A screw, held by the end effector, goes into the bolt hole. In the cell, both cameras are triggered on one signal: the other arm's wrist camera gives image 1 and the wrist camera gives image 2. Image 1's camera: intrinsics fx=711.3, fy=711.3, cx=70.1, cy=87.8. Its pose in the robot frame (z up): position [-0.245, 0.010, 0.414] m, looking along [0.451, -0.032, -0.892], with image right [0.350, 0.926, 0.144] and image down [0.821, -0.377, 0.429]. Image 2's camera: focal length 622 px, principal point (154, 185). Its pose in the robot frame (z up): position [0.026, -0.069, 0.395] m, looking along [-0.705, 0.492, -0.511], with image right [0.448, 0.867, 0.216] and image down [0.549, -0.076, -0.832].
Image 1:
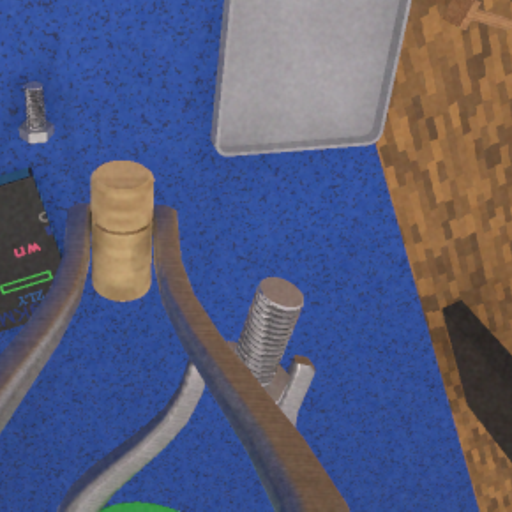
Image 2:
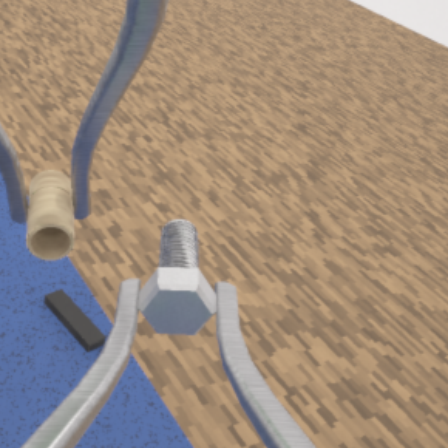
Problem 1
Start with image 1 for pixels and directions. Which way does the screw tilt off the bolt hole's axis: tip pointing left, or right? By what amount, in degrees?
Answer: right, 11°
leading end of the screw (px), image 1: (281, 291)
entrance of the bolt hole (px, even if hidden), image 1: (121, 282)
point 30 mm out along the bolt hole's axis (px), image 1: (120, 367)
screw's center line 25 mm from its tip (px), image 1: (254, 362)
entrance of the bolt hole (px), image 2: (50, 242)
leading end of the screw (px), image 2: (179, 233)
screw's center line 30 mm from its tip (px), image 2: (177, 298)
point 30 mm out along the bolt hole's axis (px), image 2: (50, 309)
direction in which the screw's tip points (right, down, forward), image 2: [0.05, -0.54, 0.84]
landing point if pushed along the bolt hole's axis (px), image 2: (178, 231)
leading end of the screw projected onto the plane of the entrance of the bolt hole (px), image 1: (282, 288)
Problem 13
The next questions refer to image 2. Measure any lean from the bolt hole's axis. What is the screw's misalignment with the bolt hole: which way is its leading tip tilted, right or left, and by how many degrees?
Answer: Right, 11 degrees
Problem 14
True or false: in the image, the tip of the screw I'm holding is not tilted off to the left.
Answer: True
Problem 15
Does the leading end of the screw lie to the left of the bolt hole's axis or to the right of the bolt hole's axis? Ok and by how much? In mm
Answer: right, 41 mm
